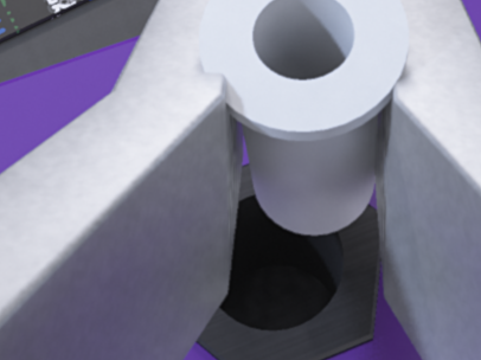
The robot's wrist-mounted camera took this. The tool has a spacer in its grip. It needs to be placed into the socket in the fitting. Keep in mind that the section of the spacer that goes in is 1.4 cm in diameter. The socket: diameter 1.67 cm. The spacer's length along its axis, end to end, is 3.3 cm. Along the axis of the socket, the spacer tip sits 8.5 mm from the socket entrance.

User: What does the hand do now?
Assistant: Move the spacer 5.1 mm to the left and 6.6 mm toward the viewer. Then guide it straight in.

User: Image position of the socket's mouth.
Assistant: (273, 258)

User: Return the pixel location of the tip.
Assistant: (313, 175)

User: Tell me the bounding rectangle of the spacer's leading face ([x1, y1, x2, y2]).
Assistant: [253, 119, 374, 234]

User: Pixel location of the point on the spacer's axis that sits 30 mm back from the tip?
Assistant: (304, 51)

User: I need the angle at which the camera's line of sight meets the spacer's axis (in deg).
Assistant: 22 degrees

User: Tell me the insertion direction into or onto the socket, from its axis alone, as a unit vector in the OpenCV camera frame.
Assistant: [0.02, 0.58, 0.81]

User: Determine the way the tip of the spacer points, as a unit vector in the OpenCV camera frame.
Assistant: [0.05, 0.56, 0.83]

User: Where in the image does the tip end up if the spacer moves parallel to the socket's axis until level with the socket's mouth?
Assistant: (313, 204)
